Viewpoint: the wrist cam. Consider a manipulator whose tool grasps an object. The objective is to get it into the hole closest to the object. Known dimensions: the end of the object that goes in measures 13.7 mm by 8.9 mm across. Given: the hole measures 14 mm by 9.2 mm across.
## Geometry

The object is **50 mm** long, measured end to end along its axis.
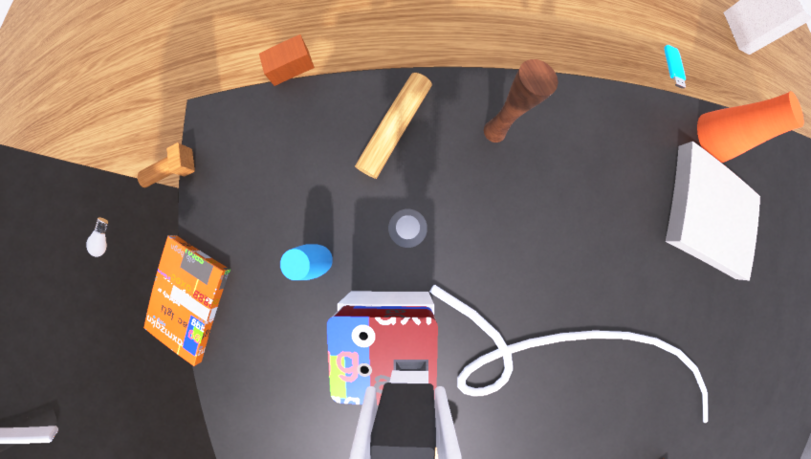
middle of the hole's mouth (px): (411, 370)
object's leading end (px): (410, 380)
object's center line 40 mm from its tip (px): (404, 441)
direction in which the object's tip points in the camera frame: [0.05, -0.01, 1.00]
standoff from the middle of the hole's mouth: 26.6 mm
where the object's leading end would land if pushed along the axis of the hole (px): (409, 357)
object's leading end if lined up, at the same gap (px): (411, 395)

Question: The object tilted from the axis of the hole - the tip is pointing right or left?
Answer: right

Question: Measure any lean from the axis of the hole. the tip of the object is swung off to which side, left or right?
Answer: right

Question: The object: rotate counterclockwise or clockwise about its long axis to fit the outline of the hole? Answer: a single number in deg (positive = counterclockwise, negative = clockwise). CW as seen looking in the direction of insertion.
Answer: 0.0

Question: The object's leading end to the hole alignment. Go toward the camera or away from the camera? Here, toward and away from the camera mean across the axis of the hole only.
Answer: away

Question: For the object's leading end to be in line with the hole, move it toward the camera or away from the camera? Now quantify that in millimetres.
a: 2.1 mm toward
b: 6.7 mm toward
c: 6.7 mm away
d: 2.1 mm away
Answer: c

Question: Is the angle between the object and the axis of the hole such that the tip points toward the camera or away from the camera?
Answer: toward

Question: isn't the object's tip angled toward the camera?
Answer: yes
